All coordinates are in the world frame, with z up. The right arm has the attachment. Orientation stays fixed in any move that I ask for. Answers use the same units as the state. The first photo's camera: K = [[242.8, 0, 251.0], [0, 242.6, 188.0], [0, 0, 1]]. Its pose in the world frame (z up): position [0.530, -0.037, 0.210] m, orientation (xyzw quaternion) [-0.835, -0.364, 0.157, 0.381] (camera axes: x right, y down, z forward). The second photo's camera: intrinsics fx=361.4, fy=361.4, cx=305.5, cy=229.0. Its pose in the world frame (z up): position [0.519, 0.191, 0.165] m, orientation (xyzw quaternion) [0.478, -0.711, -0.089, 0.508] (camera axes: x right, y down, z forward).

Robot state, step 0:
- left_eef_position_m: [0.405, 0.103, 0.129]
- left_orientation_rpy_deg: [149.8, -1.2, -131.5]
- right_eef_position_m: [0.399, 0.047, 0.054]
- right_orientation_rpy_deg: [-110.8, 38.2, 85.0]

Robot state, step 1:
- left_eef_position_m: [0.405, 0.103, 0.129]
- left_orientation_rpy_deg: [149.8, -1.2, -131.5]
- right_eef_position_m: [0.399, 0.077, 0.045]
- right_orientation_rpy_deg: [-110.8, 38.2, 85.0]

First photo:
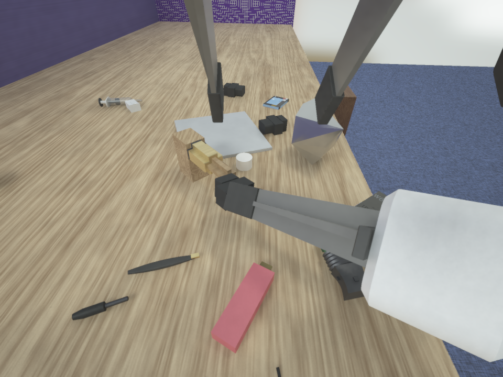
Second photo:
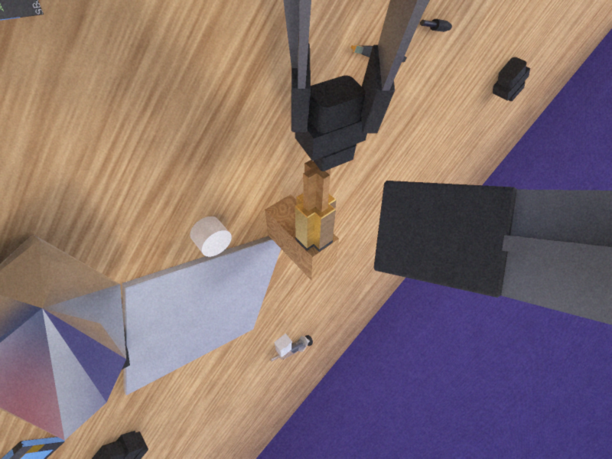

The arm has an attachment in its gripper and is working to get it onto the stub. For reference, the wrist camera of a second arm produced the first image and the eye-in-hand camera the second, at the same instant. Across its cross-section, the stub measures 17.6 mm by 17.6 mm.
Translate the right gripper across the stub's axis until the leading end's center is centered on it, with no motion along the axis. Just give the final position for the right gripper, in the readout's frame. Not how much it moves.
[0.399, 0.088, 0.048]
